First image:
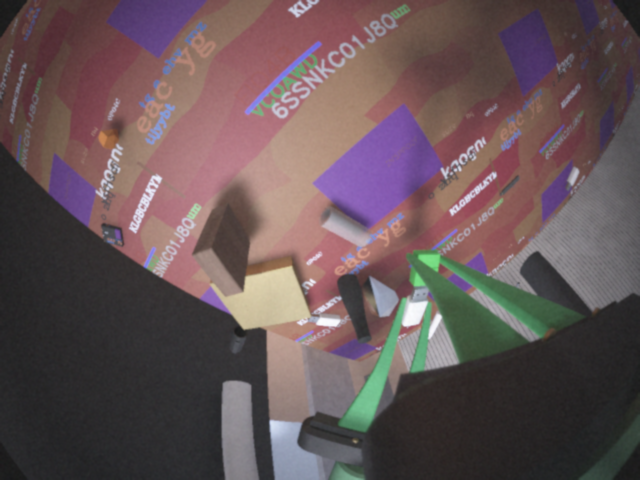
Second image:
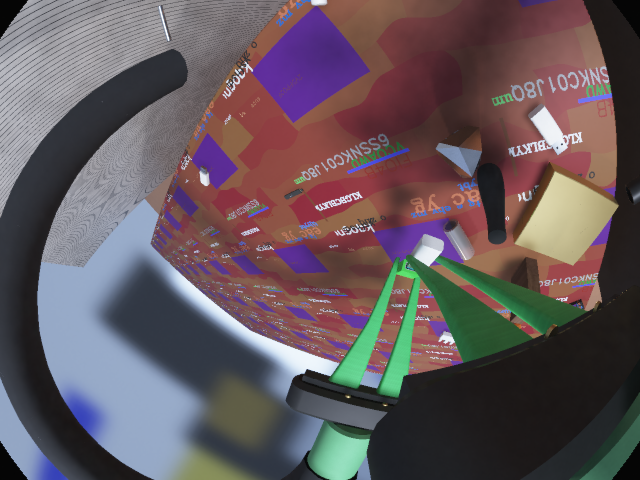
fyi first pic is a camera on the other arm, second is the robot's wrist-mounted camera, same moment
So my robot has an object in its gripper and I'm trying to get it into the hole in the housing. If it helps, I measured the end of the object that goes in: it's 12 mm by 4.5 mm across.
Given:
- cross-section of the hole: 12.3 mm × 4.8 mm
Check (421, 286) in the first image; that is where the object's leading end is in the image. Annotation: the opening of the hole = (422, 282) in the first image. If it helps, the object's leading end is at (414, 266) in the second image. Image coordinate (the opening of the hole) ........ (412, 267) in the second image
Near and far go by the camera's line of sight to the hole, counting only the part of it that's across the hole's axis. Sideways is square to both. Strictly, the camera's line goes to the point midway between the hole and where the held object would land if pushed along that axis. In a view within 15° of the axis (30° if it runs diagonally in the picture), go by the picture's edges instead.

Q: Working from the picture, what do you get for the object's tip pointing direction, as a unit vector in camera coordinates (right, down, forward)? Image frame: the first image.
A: [-0.02, -0.86, -0.51]

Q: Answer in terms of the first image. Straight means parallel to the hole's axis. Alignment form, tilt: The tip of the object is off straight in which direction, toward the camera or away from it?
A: The tip is off straight by 15.1° toward the camera.

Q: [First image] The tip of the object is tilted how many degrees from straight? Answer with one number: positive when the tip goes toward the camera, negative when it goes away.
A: +15.1°

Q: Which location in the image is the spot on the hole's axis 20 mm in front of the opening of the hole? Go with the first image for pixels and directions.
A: (418, 305)

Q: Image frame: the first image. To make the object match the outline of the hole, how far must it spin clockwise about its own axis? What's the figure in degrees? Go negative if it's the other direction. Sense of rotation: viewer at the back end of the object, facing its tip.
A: -4.1

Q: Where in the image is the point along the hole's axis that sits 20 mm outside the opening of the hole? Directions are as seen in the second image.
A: (420, 263)

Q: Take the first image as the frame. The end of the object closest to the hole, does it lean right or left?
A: It leans right.

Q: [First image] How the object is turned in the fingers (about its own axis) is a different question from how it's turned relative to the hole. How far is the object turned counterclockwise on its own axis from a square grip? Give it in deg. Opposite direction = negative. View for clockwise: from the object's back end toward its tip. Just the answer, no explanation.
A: -24.3

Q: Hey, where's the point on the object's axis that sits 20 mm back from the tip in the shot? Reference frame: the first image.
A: (415, 305)

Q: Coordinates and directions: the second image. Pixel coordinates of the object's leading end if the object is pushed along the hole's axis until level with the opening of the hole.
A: (412, 267)

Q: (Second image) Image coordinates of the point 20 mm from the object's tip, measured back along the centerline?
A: (423, 255)

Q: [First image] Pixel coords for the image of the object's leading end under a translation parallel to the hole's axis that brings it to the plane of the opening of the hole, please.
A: (422, 282)

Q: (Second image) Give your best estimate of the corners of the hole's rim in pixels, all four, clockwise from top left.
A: (406, 262), (420, 266), (419, 272), (405, 268)

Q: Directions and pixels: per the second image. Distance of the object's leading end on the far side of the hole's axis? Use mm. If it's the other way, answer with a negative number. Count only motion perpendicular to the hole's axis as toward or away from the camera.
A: -0.1
